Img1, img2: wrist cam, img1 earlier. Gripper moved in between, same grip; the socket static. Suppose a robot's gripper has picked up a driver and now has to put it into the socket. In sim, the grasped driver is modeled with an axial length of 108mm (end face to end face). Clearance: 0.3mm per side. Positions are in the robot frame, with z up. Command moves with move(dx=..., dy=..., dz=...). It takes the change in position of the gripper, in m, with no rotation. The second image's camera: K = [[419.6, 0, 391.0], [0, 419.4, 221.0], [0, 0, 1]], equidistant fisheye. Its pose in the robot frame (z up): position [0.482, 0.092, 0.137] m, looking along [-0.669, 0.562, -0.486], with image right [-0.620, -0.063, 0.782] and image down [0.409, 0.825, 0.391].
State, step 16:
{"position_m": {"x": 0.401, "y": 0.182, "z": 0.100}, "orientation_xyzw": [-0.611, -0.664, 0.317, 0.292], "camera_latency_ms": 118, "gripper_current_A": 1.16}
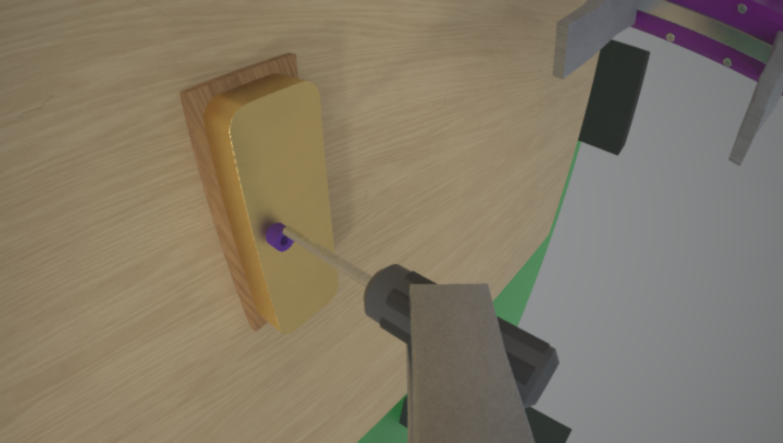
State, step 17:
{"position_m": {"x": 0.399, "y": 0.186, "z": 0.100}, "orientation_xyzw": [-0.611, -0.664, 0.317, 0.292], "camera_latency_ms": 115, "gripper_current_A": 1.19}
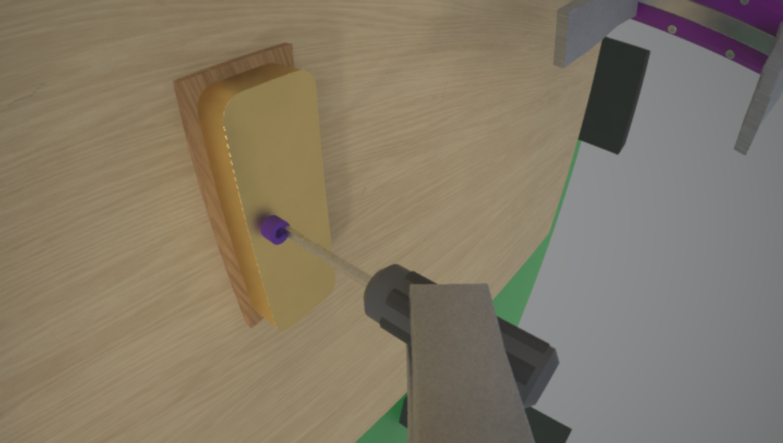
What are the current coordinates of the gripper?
{"x": 0.399, "y": 0.186, "z": 0.100}
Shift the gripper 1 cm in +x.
move(dx=0.010, dy=0.000, dz=0.000)
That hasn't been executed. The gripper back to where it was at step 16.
move(dx=0.002, dy=-0.004, dz=0.000)
